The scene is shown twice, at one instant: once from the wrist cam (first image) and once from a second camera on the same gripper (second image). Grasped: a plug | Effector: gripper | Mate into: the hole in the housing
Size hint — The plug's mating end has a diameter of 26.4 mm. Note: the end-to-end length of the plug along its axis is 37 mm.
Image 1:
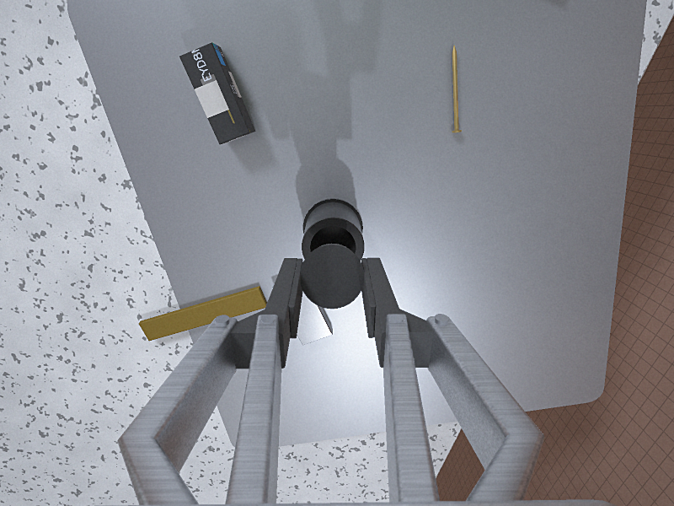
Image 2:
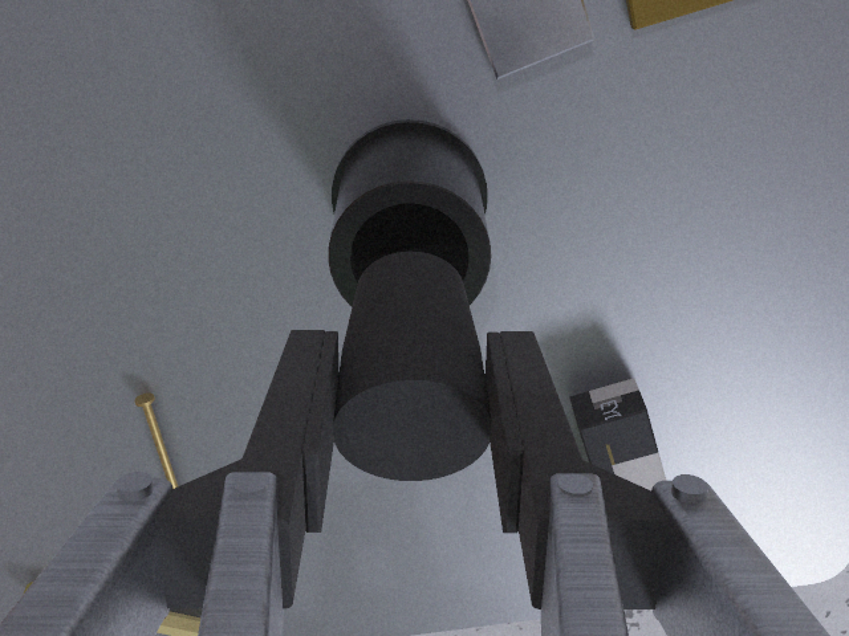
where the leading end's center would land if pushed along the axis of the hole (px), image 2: (410,249)
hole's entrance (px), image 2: (409,259)
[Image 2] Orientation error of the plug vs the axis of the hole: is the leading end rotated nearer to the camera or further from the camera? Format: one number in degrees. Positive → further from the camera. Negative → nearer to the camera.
-16
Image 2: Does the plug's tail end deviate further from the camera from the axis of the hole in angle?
yes
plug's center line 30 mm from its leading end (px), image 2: (412,405)
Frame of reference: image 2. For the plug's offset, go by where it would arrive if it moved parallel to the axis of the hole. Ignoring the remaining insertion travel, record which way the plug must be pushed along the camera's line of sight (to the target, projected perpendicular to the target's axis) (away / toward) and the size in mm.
Away, 2.3 mm
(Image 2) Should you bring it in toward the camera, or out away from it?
Out away from it
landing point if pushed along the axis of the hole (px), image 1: (332,251)
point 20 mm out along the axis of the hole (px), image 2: (409,299)
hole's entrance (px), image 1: (333,247)
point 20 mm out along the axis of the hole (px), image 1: (333,261)
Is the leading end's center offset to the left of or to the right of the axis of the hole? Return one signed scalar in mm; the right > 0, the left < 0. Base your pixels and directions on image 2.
0.1
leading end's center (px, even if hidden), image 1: (332,266)
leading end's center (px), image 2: (410,292)
